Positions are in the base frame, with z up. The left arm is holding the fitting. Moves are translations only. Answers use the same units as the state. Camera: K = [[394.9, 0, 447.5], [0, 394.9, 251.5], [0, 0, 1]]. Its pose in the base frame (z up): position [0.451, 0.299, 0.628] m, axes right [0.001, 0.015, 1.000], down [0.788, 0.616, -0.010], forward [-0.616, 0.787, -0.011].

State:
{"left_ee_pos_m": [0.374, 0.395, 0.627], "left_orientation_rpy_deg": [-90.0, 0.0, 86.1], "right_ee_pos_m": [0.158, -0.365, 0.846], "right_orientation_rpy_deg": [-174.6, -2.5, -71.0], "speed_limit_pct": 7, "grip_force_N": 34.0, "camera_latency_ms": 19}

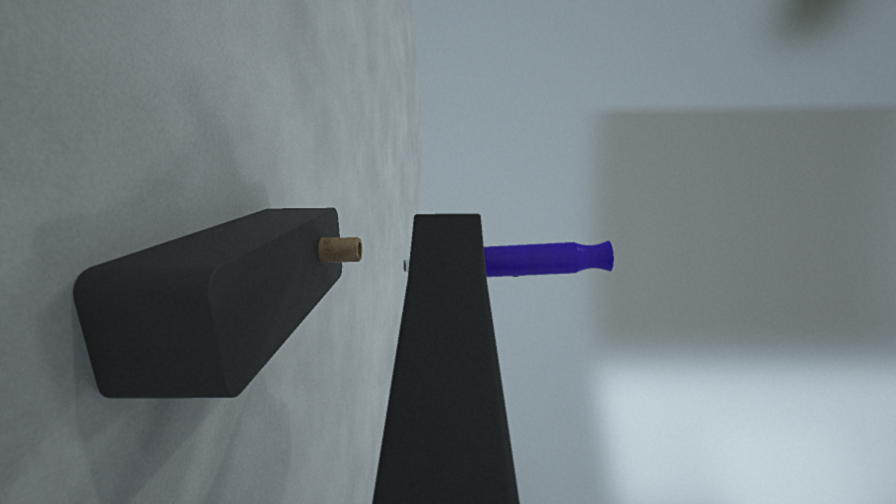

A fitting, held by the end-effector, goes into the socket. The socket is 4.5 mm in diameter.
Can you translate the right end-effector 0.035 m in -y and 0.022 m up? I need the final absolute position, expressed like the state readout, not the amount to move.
[0.158, -0.400, 0.868]
